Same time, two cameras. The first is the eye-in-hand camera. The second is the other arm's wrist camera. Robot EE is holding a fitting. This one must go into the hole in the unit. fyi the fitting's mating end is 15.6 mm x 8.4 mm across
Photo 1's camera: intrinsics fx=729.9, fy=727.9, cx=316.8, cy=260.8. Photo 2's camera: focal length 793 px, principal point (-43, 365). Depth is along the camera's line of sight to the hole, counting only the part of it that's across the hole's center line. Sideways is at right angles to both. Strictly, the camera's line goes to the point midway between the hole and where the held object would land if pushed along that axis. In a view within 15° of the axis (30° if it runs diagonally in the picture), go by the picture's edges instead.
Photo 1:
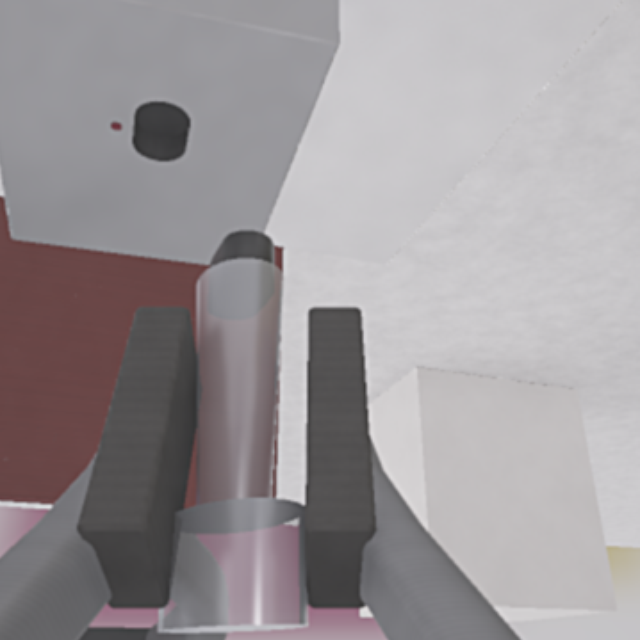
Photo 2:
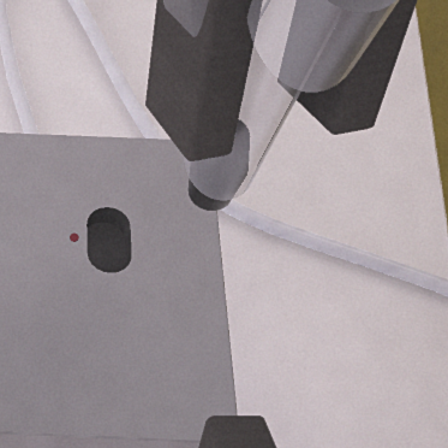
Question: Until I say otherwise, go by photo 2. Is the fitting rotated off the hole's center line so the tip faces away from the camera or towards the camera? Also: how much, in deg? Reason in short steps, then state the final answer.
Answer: Tip at (210, 178)
30 mm back along its center line: (272, 65)
If it were straight, that would be at (266, 61)
The difference has a component of 1.3 px towards the camera
At about 4.75 px/mm, that's 1.3 / 4.75 = 0.3 mm
Its back end leans asin(0.3 / 30) = 1° that way, so its tip points away from the camera
Answer: away, 1°
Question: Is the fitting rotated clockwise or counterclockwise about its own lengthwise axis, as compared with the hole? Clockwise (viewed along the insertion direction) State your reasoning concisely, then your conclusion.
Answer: Across its tip, its midline runs from (189, 174) to (230, 181)
Matched to the hole, that would run from (189, 177) to (230, 179)
So it's rolled about 8° clockwise
Answer: clockwise
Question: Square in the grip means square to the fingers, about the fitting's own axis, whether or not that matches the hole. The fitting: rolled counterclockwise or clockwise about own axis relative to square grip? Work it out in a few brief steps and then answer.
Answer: Across its tip, its midline runs from (189, 174) to (230, 181)
Square in the fingers, that would run from (190, 181) to (229, 175)
So it's rolled about 23° clockwise
Answer: clockwise
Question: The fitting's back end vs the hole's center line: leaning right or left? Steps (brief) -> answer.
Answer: Tip at (210, 178)
30 mm back along its center line: (272, 65)
If it were straight, that would be at (266, 61)
The difference has a component of 7.0 px right
At about 6.5 px/mm, that's 7.0 / 6.5 = 1.1 mm
Its back end leans asin(1.1 / 30) = 2° that way, so its tip points left
Answer: right
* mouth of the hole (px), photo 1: (160, 133)
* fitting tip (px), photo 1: (241, 252)
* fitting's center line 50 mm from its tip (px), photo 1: (231, 580)
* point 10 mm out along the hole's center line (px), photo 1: (154, 179)
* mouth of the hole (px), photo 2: (109, 239)
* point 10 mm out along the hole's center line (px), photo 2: (117, 213)
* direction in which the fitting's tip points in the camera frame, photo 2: [-0.03, 0.38, 0.93]
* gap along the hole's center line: 22.1 mm
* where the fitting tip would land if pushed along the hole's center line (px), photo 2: (180, 240)
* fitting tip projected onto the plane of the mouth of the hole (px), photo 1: (248, 146)
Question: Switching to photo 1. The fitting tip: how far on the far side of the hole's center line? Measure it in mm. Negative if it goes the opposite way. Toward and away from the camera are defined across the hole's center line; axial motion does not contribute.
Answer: 0.7
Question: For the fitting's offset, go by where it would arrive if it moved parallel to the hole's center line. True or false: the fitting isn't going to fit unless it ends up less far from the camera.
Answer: True
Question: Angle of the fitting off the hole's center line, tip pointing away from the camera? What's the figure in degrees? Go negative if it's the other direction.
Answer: -1
